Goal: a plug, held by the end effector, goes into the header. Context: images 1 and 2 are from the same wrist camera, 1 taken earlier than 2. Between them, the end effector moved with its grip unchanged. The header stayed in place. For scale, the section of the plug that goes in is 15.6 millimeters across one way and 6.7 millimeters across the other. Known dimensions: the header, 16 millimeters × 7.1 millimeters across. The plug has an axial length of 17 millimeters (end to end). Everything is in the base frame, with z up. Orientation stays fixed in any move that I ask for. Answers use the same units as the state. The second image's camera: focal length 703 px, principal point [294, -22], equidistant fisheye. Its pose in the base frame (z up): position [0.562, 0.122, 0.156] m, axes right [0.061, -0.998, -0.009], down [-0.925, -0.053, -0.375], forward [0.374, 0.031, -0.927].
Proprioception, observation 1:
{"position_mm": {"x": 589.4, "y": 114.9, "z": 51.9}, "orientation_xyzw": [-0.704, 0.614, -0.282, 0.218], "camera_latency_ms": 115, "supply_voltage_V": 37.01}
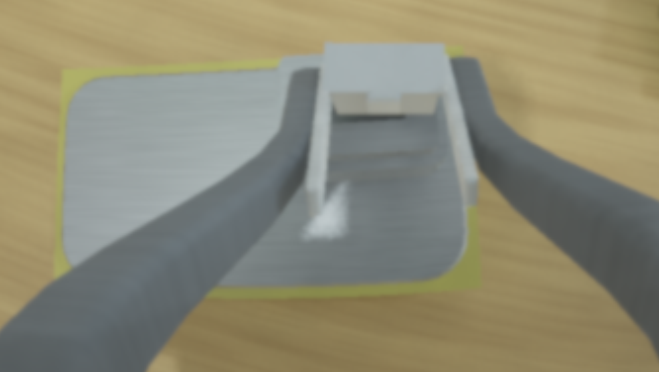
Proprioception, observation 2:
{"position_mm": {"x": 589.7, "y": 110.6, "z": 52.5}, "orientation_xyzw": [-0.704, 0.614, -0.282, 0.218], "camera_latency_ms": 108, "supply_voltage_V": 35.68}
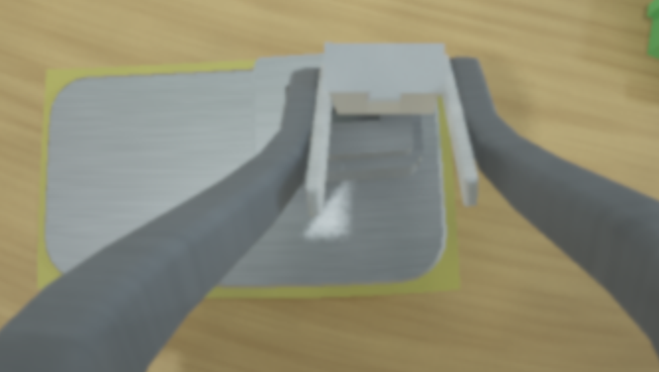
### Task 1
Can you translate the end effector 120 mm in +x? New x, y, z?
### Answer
{"x": 709.7, "y": 110.6, "z": 52.5}
